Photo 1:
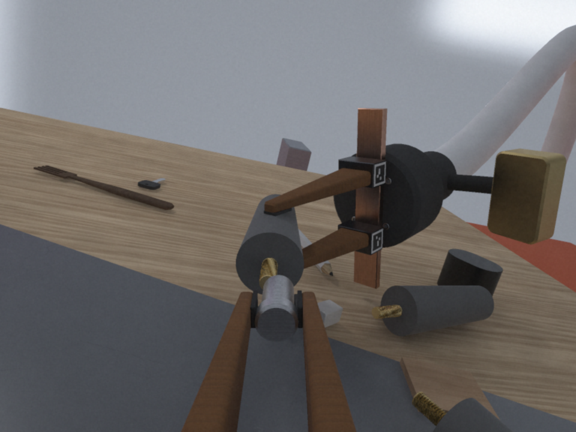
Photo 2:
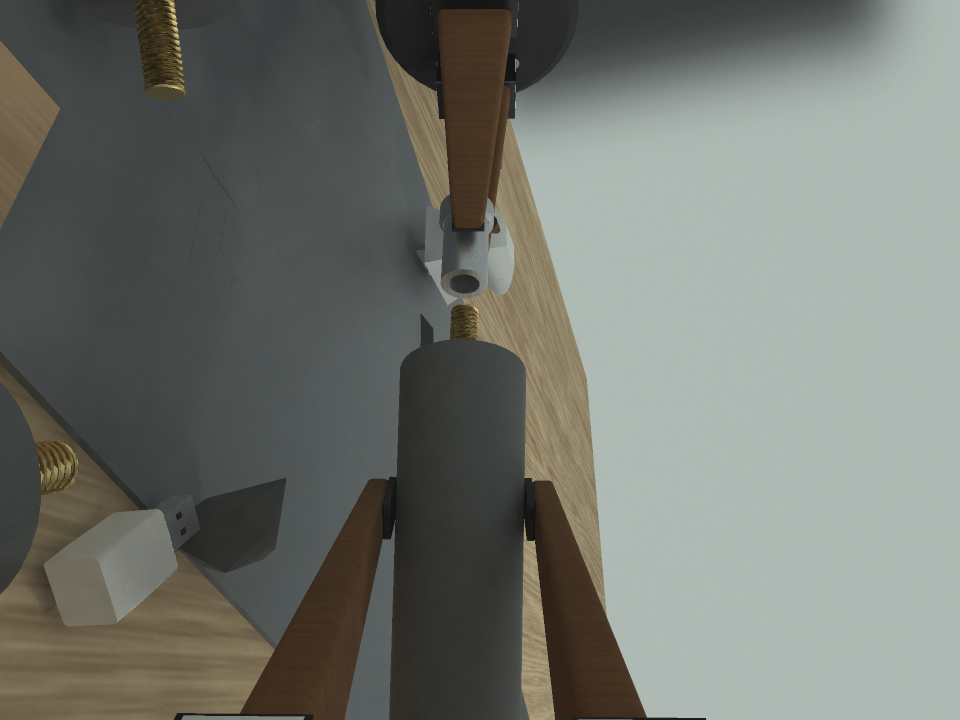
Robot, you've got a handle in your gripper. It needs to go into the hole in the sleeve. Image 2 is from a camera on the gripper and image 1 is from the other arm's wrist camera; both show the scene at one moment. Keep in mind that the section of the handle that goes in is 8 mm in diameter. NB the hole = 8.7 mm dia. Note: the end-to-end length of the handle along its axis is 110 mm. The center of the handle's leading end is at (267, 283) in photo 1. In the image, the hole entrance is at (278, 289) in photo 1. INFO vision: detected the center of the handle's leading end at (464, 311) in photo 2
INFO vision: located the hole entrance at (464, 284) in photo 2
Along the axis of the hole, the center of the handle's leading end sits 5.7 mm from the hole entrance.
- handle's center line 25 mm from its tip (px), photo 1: (270, 261)
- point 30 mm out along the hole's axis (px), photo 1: (280, 262)
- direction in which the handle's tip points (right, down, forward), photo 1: [-0.01, 0.29, -0.96]
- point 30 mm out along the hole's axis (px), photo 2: (460, 375)
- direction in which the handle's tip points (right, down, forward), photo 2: [0.01, -0.85, 0.53]
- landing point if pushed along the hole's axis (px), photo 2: (465, 295)
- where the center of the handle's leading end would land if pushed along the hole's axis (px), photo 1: (266, 288)
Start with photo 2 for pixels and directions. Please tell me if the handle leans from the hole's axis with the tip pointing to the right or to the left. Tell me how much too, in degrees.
0.6 degrees left
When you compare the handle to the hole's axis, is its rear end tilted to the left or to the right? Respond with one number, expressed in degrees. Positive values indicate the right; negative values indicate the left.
0.6
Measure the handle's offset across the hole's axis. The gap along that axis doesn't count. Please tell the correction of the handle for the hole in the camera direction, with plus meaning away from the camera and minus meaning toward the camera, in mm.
-5.1 mm
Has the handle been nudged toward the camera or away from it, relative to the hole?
Away from it
